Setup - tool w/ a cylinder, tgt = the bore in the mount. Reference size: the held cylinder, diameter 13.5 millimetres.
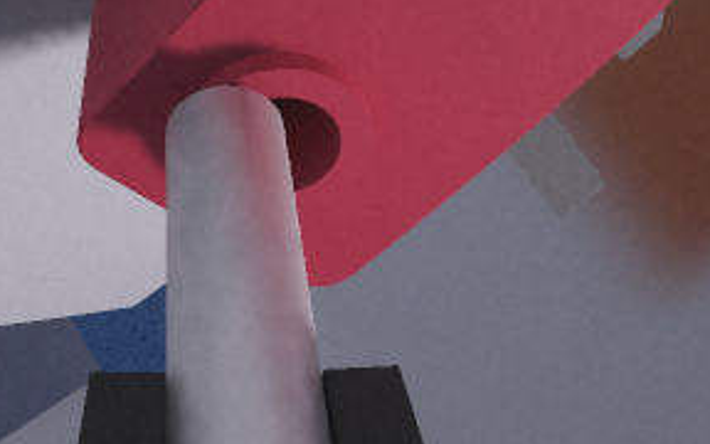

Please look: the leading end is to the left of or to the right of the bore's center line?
left

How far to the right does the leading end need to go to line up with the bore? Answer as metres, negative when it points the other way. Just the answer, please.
0.0061

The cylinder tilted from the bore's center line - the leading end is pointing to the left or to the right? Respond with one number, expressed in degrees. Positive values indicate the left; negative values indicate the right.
0

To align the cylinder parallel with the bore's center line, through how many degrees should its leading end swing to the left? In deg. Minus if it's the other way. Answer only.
0

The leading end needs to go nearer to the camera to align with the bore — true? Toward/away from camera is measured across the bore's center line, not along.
no

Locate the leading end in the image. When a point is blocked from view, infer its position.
(224, 124)

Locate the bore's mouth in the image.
(278, 147)

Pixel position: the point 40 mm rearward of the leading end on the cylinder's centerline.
(246, 416)

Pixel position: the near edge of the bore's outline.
(274, 98)

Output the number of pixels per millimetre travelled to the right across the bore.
8.4

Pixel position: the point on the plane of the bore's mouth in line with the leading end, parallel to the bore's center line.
(224, 123)

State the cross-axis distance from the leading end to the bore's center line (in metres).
0.0076 m
